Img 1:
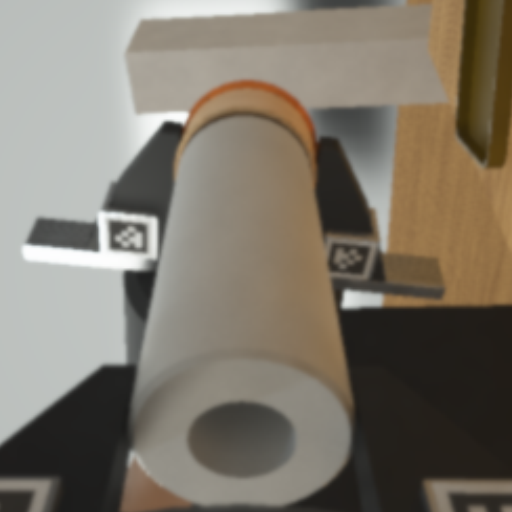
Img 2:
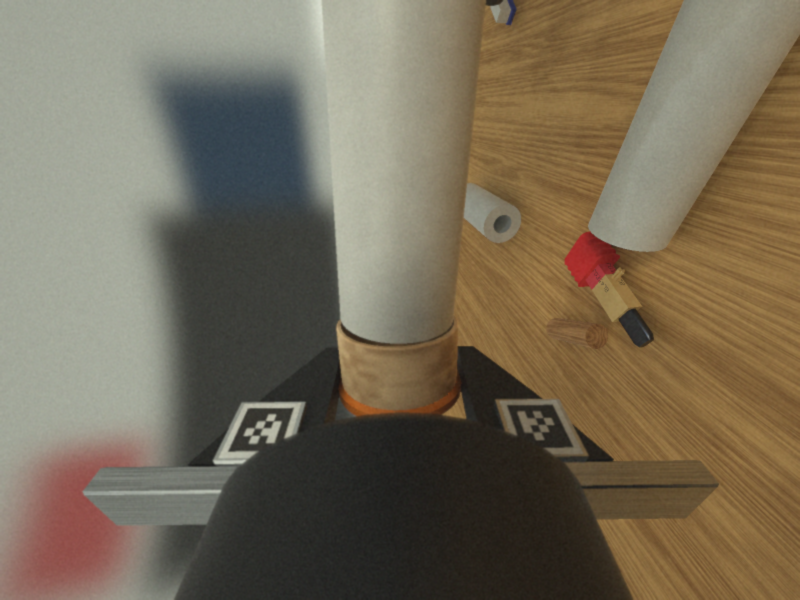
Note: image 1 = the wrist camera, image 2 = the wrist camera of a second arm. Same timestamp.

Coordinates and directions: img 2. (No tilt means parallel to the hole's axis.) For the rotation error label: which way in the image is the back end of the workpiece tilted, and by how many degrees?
Right, 3.0°
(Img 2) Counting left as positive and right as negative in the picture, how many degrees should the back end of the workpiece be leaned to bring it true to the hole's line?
3.0°
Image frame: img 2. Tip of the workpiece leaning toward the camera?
No
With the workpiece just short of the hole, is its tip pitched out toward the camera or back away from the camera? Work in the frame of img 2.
Back away from the camera
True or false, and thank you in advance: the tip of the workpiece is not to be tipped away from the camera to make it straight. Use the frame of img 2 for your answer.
True
